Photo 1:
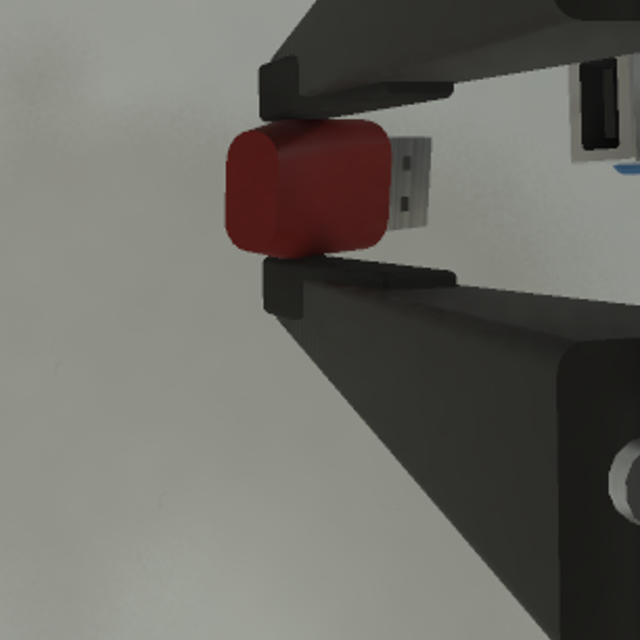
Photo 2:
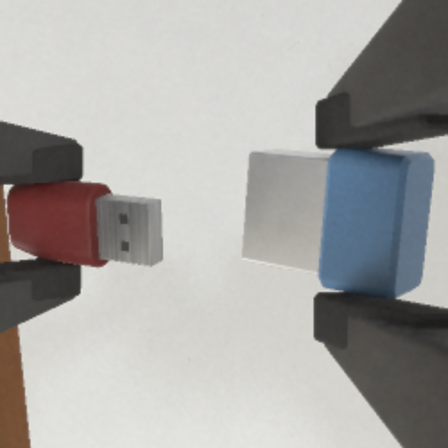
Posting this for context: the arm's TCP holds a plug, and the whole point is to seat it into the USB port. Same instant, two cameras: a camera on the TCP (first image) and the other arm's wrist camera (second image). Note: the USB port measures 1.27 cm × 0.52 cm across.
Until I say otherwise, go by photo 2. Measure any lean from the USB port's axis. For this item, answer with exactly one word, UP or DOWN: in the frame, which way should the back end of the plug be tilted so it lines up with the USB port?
UP
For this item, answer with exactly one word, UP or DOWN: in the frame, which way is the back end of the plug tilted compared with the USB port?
DOWN
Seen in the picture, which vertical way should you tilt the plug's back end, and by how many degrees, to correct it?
Up, 3°
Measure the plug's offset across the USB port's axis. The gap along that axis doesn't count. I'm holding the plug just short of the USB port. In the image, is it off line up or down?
down
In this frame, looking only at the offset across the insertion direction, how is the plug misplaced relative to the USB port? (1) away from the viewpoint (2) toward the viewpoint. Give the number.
1
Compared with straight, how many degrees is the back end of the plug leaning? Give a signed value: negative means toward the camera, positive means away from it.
-5°
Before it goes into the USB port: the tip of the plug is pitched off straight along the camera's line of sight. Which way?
Away from the lens
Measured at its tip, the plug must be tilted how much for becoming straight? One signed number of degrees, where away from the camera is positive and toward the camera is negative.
-5°
